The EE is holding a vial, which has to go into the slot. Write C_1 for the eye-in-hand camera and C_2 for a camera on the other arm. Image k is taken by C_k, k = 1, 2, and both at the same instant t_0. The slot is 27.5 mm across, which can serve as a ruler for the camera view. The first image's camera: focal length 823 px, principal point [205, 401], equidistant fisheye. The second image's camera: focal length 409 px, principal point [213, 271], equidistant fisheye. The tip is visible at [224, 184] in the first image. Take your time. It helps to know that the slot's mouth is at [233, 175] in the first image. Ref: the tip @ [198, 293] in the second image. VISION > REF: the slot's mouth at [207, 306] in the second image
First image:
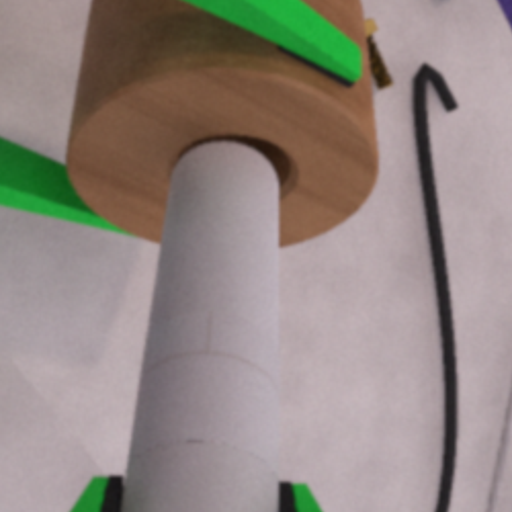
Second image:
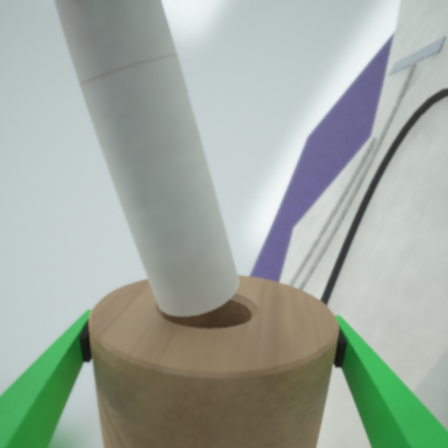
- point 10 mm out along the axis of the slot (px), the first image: [232, 210]
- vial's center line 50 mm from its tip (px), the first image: [212, 340]
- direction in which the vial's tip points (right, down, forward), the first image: [0.06, -0.77, 0.64]
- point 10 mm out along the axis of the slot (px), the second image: [208, 275]
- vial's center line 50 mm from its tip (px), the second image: [145, 124]
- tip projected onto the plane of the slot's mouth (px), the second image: [198, 311]
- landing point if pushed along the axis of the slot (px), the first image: [225, 165]
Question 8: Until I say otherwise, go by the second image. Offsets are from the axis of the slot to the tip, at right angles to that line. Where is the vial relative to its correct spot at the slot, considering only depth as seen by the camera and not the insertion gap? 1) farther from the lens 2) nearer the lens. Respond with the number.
2
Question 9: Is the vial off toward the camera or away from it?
toward
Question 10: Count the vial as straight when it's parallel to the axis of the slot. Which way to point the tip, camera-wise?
Toward the camera.
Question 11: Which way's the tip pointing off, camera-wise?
Away from the camera.
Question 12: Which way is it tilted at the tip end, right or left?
right
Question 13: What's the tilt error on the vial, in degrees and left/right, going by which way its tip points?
17° right
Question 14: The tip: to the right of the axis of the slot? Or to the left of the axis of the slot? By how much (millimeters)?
left, 2.5 mm
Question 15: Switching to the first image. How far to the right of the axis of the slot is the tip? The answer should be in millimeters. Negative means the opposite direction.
-1.9
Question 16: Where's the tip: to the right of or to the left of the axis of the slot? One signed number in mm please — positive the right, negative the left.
-1.9
